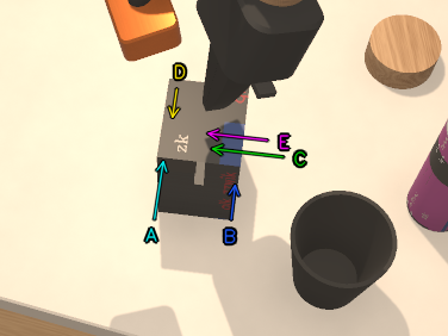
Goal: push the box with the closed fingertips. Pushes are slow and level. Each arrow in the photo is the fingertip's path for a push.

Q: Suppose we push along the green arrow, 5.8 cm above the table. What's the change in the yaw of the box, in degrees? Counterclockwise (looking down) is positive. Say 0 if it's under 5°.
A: 0
